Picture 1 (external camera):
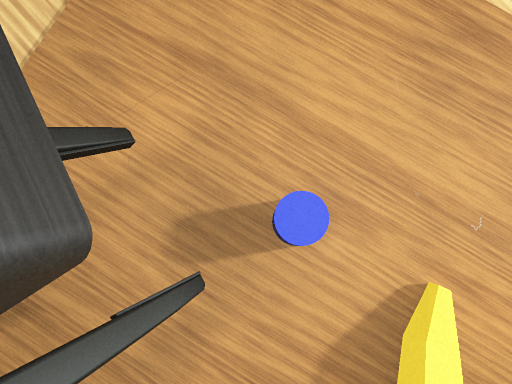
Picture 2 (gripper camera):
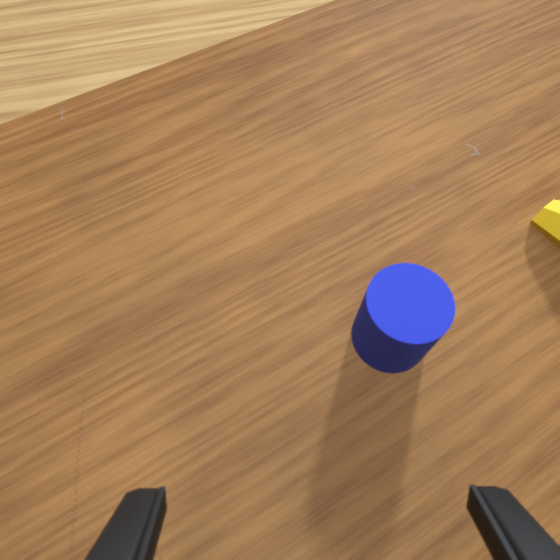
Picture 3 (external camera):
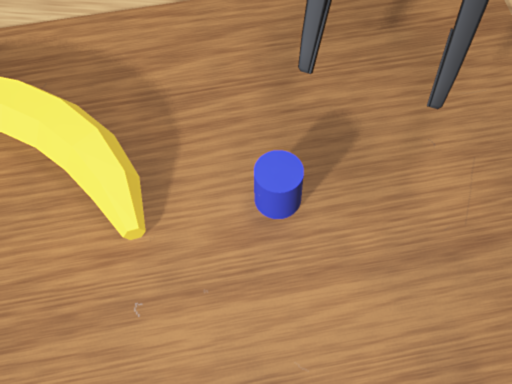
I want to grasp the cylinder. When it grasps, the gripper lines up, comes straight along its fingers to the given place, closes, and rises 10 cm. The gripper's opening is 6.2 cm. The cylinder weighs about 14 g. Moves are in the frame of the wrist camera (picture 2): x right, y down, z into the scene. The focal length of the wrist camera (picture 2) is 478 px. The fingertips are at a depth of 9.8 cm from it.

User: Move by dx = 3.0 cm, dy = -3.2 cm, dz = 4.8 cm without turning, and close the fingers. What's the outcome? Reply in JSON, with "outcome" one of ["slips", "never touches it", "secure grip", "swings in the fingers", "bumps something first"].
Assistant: {"outcome": "secure grip"}

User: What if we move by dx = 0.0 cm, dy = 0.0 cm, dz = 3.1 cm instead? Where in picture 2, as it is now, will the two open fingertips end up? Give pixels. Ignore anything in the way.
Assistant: (193, 444) and (422, 444)
